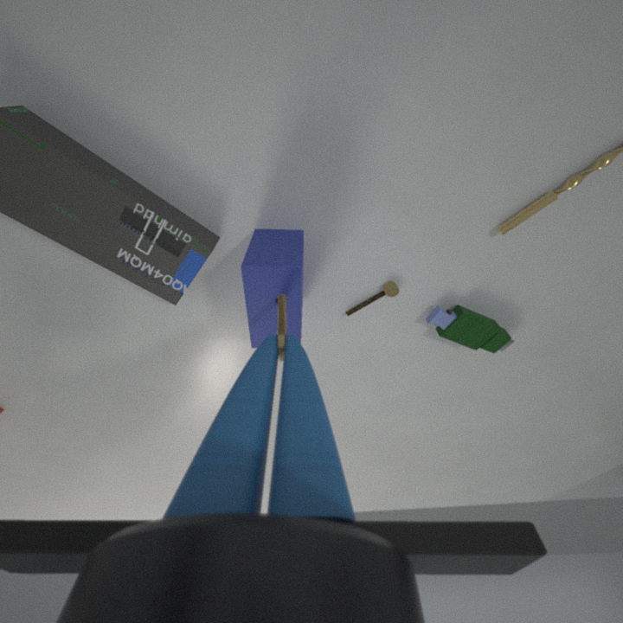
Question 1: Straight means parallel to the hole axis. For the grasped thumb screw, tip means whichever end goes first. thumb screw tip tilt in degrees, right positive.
-4

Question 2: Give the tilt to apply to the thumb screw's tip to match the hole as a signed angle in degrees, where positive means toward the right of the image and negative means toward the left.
+4°

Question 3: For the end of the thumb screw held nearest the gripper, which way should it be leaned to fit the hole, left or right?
left

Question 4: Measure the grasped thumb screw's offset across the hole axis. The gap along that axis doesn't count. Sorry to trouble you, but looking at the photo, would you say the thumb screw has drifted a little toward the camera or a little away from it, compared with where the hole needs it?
toward
